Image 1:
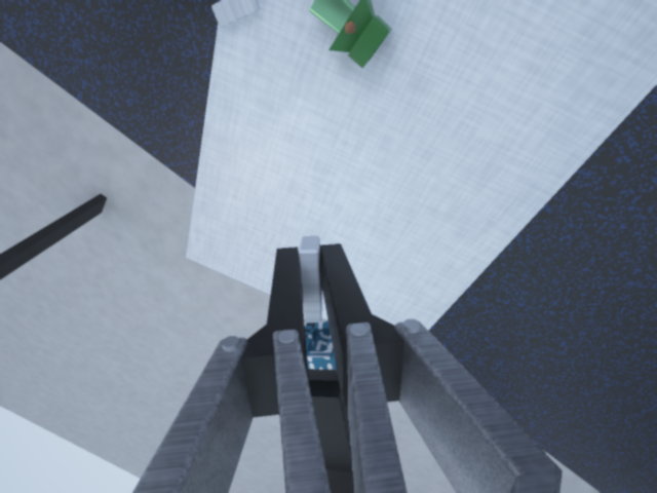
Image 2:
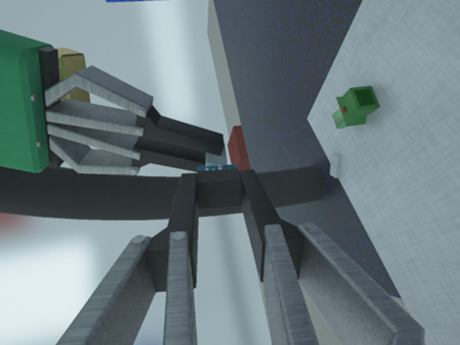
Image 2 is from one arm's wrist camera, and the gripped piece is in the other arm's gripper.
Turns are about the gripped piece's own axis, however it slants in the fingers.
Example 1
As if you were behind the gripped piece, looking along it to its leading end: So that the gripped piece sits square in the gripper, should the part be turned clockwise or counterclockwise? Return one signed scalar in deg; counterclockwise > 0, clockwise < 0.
8

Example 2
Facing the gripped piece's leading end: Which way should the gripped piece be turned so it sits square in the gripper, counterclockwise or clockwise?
Clockwise

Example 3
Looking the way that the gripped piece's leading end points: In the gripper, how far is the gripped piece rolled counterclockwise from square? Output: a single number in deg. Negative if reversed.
-8

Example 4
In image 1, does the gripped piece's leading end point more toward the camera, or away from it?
Away

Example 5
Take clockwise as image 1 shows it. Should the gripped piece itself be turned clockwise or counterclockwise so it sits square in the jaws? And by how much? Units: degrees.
Counterclockwise, 8°

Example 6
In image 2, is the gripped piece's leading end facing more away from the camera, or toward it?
Toward
